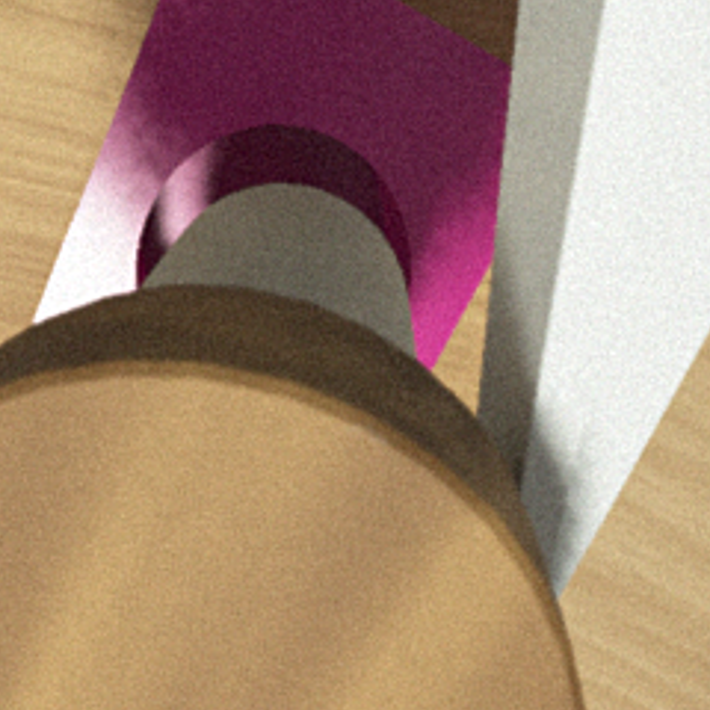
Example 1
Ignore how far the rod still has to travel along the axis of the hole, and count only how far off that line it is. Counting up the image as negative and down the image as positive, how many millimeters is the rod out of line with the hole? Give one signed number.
+2.5 mm
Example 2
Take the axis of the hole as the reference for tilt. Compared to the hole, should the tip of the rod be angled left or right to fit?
Left.
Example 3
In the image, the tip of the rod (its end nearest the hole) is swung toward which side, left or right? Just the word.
right
